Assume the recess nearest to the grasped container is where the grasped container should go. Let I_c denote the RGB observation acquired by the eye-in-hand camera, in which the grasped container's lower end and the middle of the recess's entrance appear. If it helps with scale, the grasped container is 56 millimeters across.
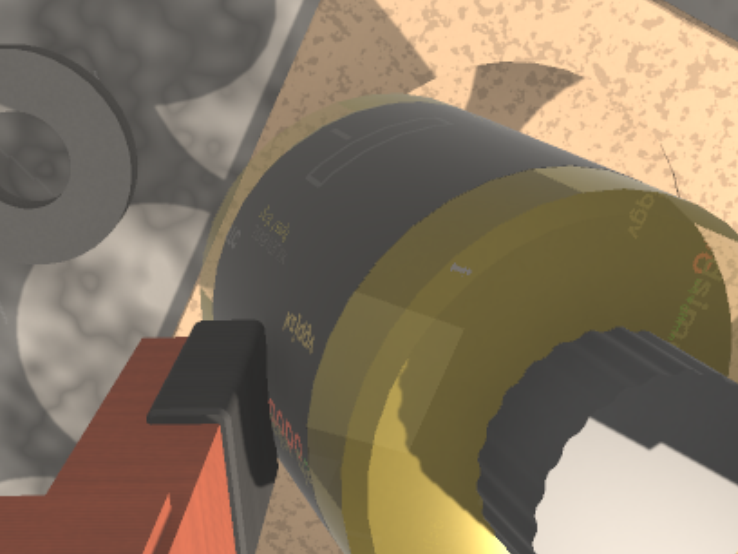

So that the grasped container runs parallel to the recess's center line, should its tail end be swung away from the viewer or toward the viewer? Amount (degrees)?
away, 2 degrees
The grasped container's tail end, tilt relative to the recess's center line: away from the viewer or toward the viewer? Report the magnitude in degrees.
toward, 2 degrees
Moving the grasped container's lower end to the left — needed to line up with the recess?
no
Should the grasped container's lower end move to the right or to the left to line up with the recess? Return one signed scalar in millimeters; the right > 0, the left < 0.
20.6
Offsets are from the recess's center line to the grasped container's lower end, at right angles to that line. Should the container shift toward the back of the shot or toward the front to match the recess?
Toward the front
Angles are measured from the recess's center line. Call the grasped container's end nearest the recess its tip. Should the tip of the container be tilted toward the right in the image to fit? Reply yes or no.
yes
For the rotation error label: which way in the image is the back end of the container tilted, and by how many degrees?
Right, 25°
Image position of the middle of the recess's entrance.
(507, 239)
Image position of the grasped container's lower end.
(378, 276)
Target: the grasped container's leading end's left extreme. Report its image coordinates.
(211, 298)
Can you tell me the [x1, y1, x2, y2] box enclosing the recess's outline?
[334, 62, 681, 393]
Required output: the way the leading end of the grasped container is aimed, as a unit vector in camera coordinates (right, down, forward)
[-0.42, -0.36, 0.83]
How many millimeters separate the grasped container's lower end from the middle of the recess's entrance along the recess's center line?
15.3 mm
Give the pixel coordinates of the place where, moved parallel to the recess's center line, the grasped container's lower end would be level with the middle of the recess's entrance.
(383, 243)
